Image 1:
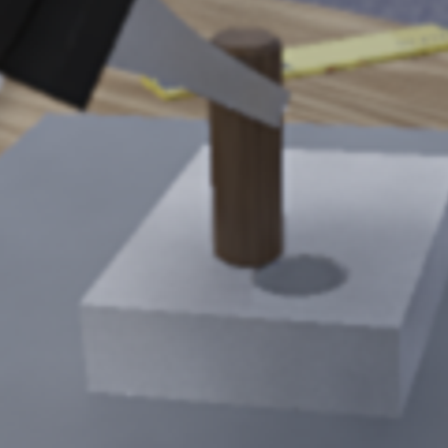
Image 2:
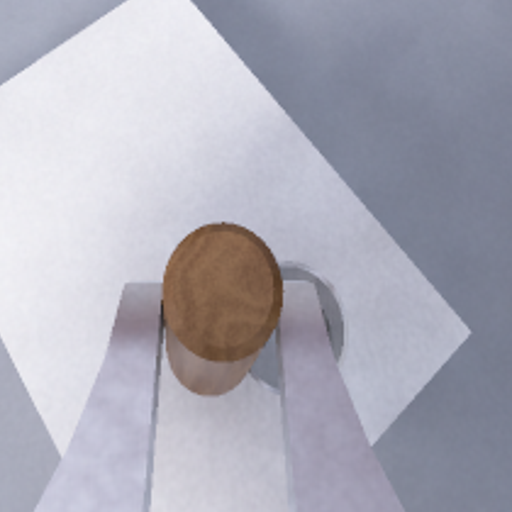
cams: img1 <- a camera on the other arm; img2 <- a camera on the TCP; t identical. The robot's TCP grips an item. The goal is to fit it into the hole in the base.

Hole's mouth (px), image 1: (299, 275)
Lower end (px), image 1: (248, 255)
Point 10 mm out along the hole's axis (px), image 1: (297, 215)
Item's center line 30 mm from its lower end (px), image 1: (244, 77)
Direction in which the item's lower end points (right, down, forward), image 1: [0.00, 0.92, 0.40]
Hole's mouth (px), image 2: (291, 326)
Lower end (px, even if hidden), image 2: (210, 342)
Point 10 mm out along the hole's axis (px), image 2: (297, 313)
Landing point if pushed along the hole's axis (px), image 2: (210, 342)
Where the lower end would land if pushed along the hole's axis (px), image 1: (248, 257)
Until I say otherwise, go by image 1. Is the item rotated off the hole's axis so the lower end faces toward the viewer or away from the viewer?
Away
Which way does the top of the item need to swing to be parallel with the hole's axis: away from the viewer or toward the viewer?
Away
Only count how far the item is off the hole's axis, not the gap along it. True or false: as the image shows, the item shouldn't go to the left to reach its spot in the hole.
True
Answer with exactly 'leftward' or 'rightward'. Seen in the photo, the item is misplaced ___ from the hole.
leftward
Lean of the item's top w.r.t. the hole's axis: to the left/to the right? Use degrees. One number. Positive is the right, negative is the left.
2
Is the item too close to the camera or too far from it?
Too far
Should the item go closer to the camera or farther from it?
Closer
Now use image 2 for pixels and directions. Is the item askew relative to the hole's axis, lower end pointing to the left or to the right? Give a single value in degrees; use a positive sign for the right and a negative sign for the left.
-2
